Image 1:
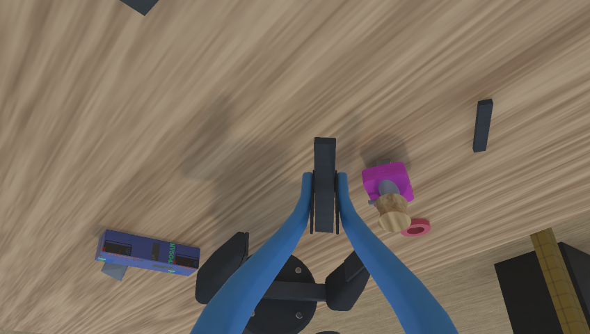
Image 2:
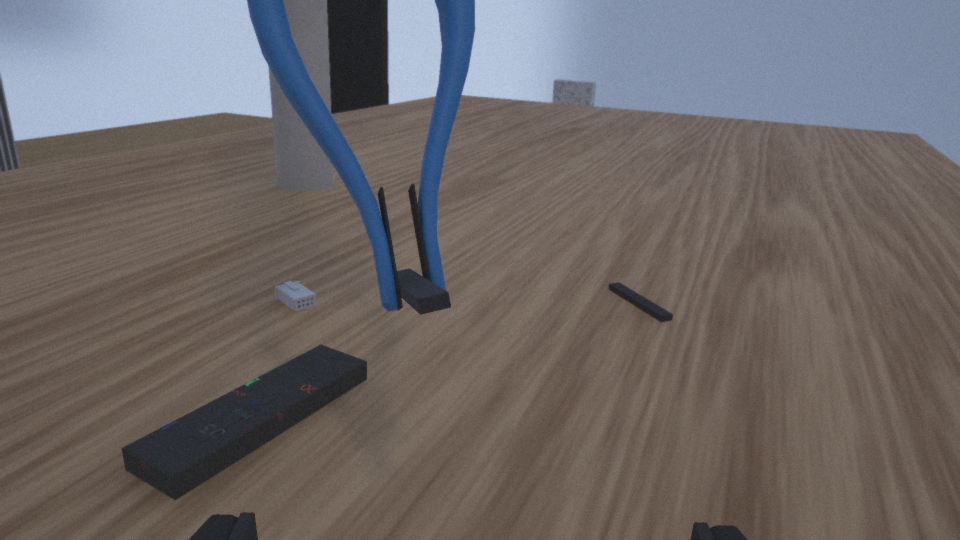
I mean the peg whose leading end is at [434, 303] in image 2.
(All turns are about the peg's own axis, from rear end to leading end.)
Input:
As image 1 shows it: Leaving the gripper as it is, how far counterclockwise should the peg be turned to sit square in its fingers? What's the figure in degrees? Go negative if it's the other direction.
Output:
4
